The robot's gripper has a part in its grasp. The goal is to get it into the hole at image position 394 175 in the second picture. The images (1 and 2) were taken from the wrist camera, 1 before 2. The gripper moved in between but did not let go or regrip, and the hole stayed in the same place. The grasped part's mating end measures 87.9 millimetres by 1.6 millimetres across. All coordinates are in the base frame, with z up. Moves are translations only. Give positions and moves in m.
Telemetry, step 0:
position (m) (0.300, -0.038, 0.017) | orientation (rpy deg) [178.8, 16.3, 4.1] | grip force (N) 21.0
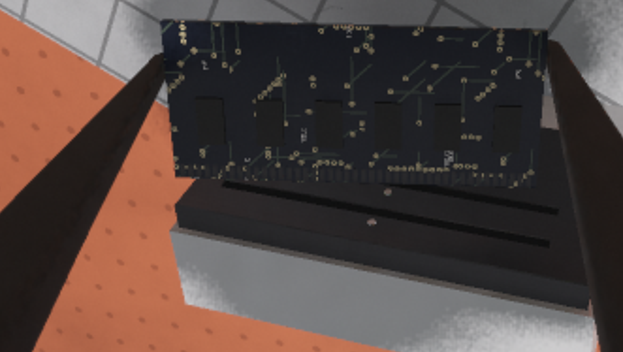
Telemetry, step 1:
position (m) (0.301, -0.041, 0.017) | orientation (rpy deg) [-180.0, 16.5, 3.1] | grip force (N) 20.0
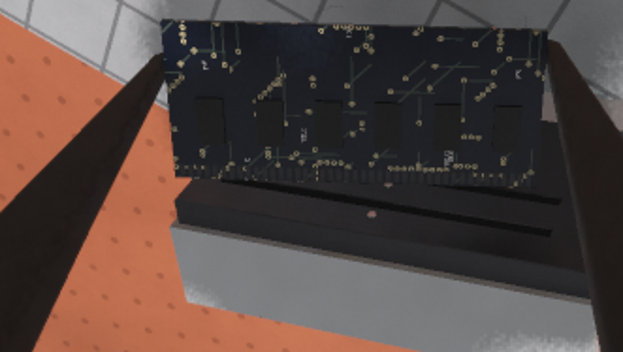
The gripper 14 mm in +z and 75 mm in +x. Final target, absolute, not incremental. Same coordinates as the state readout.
(0.376, -0.041, 0.031)
